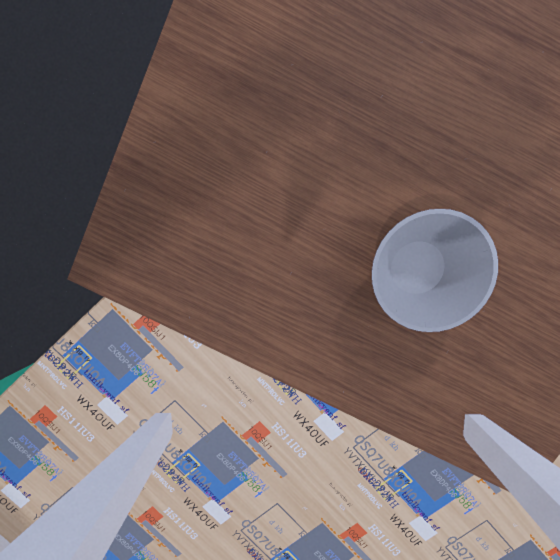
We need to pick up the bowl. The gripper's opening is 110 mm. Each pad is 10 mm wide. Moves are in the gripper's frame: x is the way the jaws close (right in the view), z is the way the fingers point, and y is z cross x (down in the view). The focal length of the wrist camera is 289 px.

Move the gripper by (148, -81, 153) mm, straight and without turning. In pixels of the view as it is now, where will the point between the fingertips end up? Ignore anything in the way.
(475, 219)

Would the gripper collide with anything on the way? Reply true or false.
true
